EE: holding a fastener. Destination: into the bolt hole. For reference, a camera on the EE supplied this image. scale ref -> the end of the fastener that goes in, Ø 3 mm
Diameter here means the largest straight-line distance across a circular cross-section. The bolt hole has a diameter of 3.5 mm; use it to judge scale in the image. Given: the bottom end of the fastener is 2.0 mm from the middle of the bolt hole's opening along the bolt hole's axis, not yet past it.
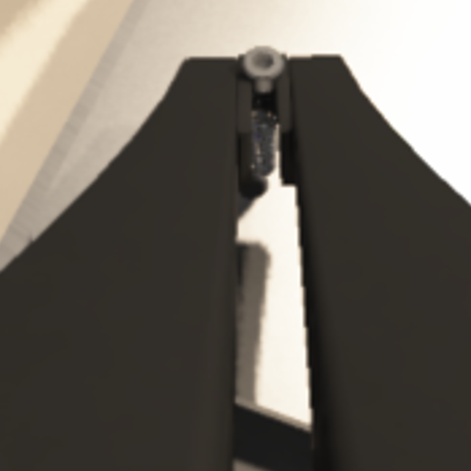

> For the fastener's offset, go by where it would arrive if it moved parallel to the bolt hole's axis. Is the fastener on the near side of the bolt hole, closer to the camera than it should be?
No
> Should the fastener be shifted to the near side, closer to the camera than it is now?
Yes
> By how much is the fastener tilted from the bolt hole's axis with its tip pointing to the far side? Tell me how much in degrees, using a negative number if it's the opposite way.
5
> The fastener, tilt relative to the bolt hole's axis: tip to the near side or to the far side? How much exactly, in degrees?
Far side, 5°
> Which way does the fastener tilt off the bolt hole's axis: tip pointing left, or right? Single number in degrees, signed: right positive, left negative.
5
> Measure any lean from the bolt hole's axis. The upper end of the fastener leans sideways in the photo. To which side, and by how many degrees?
Left, 5°
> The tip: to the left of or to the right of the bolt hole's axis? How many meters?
Right, 0.0015 m
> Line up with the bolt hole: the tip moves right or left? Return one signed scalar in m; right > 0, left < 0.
-0.0015
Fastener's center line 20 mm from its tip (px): (263, 77)
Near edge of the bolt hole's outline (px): (249, 195)
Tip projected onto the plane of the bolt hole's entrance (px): (264, 175)
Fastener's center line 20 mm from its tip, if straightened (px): (280, 65)
